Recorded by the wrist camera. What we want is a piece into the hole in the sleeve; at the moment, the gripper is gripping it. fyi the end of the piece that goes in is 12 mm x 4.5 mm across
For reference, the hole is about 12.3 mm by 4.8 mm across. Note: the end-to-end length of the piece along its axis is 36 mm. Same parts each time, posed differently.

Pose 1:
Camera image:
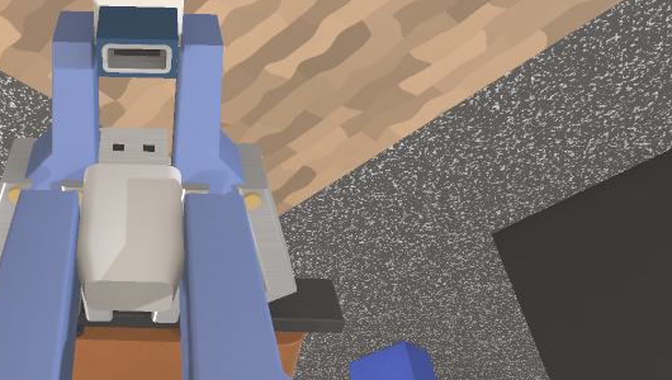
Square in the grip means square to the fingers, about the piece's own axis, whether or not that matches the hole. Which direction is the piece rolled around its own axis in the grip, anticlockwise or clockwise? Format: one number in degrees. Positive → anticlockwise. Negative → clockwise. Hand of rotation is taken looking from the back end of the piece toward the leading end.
0
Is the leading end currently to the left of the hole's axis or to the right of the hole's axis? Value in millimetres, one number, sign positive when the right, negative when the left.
0.0
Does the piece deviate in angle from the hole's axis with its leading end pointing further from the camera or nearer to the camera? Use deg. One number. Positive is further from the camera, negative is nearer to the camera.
0
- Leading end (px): (134, 136)
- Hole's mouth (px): (136, 58)

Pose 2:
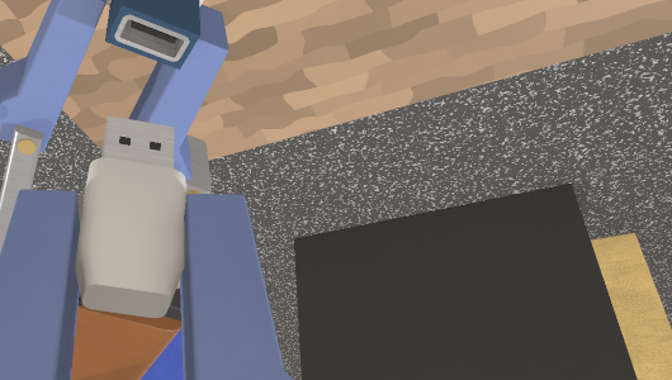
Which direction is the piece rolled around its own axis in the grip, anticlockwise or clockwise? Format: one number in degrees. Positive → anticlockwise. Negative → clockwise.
-10
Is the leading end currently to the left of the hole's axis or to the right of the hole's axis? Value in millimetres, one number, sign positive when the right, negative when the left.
-1.2
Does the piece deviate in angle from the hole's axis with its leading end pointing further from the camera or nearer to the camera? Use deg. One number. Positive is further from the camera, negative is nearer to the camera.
0
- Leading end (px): (139, 129)
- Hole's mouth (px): (152, 38)

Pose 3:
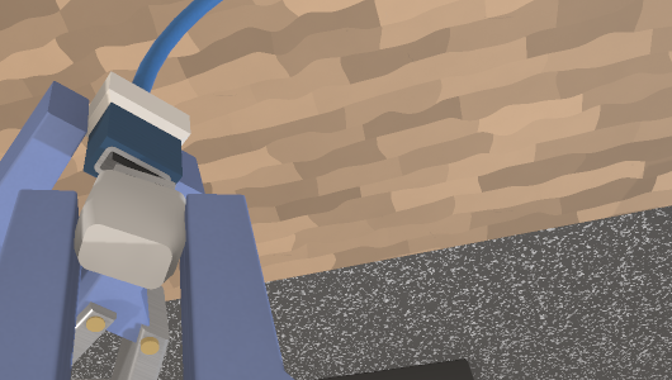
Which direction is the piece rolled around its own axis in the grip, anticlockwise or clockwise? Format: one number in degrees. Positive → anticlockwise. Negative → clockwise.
-16
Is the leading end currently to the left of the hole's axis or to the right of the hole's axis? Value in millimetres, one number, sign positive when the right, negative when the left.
1.9
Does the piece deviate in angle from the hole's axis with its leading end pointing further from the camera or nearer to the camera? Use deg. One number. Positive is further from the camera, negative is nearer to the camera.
19
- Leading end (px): (142, 183)
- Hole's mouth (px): (132, 173)

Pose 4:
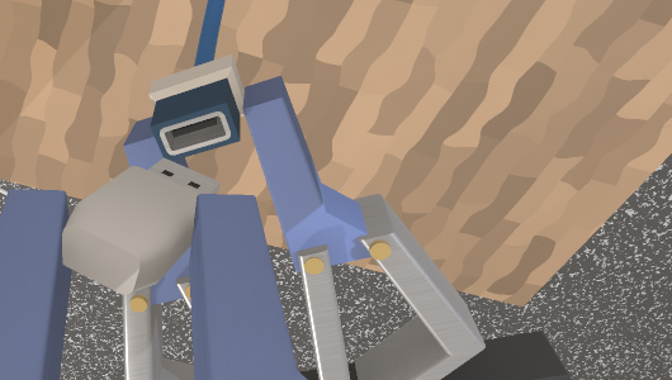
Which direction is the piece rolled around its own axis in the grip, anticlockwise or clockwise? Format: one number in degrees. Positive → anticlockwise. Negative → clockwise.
-14
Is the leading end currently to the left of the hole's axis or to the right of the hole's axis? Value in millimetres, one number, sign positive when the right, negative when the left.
-0.1
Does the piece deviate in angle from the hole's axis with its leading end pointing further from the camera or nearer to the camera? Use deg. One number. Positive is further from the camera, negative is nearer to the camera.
9
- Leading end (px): (188, 179)
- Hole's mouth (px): (195, 133)
